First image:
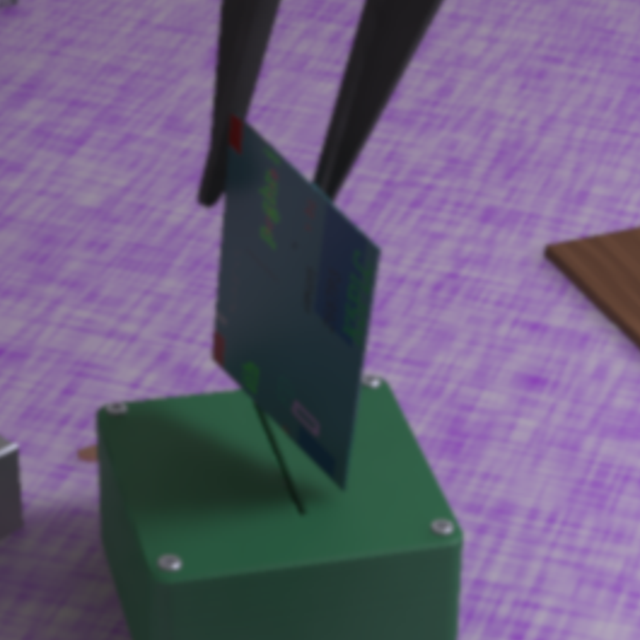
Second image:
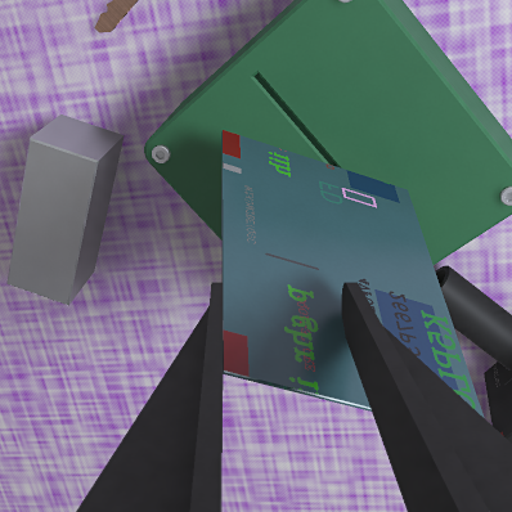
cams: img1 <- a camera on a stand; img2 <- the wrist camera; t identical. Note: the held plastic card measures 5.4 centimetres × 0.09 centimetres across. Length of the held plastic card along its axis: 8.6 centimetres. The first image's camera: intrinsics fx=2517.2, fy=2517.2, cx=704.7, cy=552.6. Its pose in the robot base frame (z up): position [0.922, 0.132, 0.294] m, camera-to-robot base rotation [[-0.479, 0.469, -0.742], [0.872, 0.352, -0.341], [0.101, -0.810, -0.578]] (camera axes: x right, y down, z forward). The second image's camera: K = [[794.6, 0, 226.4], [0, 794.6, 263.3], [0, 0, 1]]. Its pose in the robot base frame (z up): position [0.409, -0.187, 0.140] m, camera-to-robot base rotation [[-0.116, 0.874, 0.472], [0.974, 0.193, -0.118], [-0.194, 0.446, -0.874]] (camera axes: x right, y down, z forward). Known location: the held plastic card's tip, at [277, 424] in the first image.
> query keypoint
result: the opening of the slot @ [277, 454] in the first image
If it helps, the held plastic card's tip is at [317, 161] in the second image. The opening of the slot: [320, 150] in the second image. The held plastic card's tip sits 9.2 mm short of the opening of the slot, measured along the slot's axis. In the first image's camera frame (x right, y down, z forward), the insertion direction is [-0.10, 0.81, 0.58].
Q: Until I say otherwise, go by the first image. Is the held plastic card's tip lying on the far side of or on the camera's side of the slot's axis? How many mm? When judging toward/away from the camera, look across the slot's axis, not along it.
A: 0.0 mm

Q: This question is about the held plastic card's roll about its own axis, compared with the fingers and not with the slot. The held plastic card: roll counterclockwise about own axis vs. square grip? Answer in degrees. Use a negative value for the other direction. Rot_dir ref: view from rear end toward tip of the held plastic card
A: -20

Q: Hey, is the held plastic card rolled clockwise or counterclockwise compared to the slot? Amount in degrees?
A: 26° counterclockwise

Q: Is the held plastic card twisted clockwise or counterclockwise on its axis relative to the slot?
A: counterclockwise

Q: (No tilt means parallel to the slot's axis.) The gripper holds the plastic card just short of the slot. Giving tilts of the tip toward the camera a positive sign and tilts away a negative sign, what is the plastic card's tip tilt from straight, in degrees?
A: -16°

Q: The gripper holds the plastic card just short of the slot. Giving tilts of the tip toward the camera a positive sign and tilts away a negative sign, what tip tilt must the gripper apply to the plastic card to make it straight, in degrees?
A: +16°

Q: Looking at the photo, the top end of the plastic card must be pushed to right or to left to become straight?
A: left

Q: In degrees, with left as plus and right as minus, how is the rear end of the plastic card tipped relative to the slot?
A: -4°
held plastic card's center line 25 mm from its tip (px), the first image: [284, 358]
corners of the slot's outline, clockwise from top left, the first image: [252, 400], [257, 400], [304, 511], [298, 511]
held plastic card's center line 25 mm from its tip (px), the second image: [326, 215]
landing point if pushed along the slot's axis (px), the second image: [320, 150]
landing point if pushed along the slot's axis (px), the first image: [277, 454]
